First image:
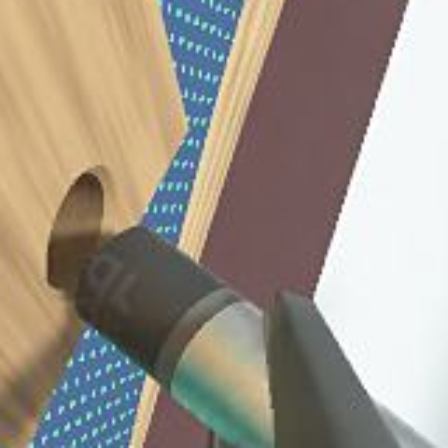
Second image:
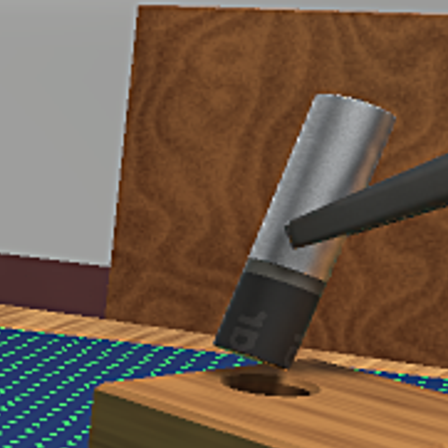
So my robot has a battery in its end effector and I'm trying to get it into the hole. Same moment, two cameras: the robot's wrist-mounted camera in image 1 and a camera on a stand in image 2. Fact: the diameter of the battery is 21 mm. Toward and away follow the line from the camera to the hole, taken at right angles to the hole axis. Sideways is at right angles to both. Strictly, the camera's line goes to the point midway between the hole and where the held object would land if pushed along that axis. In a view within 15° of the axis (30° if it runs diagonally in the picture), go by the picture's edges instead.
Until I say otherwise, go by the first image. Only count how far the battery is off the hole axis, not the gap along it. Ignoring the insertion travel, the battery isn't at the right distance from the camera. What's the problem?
It's too far from the camera.

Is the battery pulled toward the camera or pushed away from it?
pushed

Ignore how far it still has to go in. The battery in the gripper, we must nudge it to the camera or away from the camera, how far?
To the camera, 8 mm.

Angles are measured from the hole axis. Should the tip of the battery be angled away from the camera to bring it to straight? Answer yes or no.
no

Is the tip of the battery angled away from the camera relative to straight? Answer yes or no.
yes

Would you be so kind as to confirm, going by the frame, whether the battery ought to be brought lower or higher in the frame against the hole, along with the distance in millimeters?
Higher, 5 mm

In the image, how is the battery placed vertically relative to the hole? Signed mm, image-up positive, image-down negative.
-5 mm

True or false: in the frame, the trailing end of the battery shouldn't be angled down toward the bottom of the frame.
True
